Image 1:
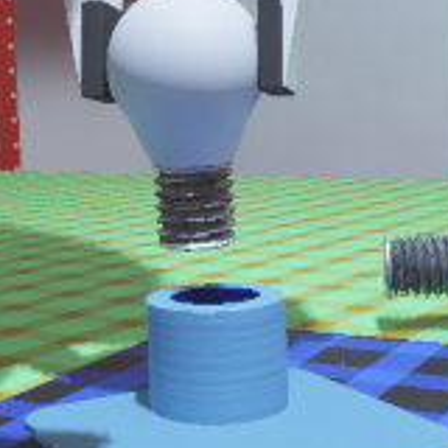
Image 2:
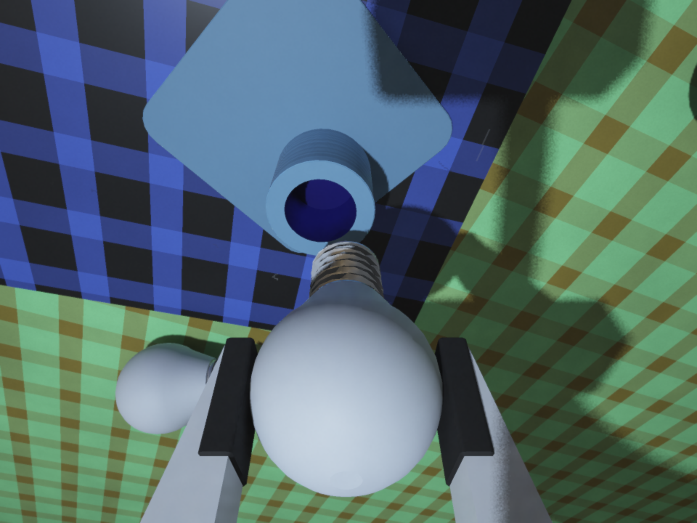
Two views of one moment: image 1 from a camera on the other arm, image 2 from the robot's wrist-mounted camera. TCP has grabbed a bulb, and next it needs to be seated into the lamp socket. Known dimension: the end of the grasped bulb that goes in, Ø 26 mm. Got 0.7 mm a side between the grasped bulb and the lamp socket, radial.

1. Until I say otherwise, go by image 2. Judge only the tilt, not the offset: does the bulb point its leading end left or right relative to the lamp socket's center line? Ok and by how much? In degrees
0°

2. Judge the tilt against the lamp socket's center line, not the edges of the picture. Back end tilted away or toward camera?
toward

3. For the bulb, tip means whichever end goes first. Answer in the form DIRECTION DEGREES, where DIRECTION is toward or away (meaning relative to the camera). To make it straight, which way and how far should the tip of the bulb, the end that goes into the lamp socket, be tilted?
toward 4

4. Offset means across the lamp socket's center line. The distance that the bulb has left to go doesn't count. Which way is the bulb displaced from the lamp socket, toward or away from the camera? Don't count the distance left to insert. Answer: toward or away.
away

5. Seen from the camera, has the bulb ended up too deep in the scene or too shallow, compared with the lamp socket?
Too deep

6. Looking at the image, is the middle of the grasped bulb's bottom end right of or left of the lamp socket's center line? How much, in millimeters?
Right, 11 mm

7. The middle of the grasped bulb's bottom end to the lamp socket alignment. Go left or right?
Left
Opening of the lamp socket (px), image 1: [215, 295]
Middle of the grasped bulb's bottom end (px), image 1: [197, 242]
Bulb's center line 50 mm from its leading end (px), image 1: [187, 84]
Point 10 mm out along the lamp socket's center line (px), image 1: [213, 262]
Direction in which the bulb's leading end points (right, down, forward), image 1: [0.06, 0.99, 0.10]
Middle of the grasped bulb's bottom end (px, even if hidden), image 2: [346, 268]
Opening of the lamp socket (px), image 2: [320, 212]
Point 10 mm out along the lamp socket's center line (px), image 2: [319, 226]
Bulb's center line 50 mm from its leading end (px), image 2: [346, 370]
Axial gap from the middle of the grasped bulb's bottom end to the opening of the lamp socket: 13 mm
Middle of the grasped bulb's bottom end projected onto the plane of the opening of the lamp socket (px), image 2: [346, 248]
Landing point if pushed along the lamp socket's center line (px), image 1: [198, 284]

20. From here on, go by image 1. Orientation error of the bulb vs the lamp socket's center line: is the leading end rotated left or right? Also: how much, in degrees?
Right, 1°

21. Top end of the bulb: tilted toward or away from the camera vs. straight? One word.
toward
